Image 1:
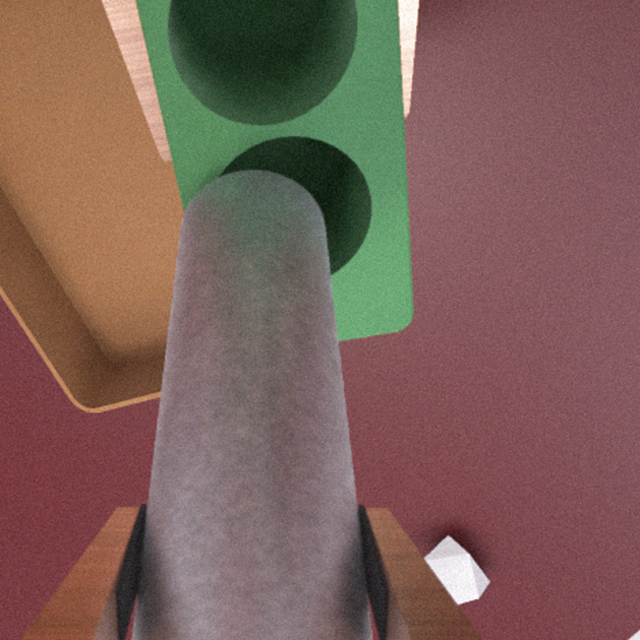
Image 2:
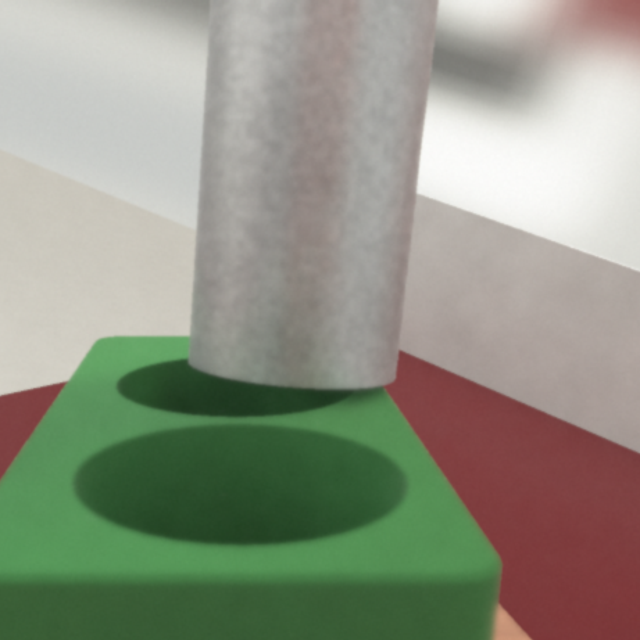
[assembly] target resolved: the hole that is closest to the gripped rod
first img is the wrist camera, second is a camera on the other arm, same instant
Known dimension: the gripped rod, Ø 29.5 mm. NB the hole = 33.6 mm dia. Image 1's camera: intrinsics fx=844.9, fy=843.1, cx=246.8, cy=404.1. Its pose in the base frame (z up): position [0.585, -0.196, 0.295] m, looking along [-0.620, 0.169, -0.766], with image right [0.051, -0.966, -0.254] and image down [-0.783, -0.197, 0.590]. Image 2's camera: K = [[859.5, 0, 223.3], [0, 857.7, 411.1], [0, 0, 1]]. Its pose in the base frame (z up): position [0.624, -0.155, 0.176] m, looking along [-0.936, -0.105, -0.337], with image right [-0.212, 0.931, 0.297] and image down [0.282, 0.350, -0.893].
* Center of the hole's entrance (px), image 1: (289, 216)
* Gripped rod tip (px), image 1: (252, 236)
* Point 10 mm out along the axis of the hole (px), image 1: (294, 239)
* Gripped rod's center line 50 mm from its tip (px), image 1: (252, 404)
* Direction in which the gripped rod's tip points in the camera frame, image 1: [0.01, -0.69, 0.73]
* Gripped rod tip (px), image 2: (291, 367)
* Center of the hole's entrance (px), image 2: (235, 382)
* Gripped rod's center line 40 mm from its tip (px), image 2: (317, 73)
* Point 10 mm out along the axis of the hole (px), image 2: (235, 312)
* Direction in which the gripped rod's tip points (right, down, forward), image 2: [-0.07, 0.97, 0.22]
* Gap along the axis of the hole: 1.6 mm
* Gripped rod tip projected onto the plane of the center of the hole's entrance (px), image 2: (290, 379)
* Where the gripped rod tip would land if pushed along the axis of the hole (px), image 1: (252, 232)
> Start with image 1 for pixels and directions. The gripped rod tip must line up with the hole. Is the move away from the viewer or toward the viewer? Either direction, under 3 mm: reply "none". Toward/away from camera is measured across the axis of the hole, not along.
none
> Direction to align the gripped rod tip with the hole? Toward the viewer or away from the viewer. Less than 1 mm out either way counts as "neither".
Toward
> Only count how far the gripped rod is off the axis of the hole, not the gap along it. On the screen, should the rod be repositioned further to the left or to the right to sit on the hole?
It should be repositioned further to the right.
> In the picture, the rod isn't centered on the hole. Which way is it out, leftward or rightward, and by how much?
Leftward, 8.0 mm
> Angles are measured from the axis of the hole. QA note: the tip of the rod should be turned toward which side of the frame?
Left
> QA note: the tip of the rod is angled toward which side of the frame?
Right
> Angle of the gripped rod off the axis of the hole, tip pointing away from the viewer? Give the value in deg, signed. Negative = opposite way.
-4
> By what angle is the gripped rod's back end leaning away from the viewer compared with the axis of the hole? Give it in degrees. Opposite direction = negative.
4
